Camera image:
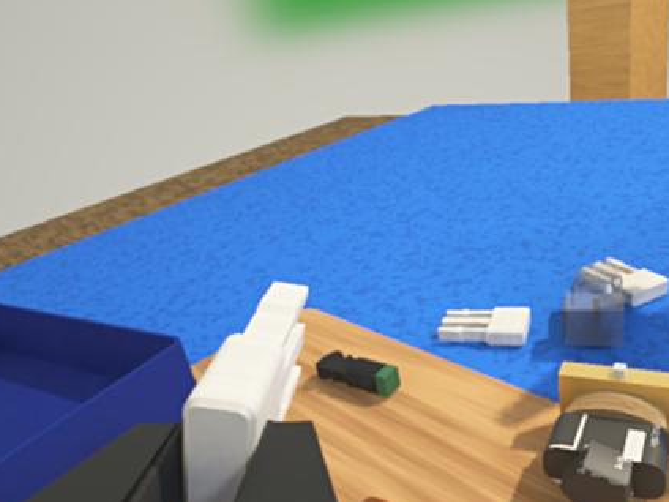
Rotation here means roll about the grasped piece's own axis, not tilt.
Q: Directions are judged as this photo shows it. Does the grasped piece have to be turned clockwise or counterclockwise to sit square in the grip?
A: counterclockwise
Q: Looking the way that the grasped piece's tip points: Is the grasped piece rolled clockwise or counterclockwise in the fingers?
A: clockwise
